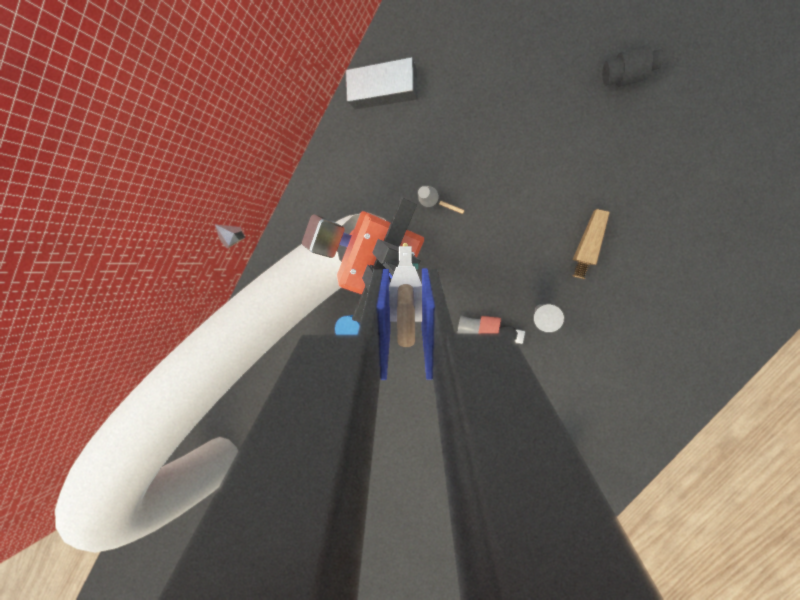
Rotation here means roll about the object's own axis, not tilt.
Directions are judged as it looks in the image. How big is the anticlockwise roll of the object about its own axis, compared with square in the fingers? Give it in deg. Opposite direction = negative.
0
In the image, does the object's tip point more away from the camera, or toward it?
away
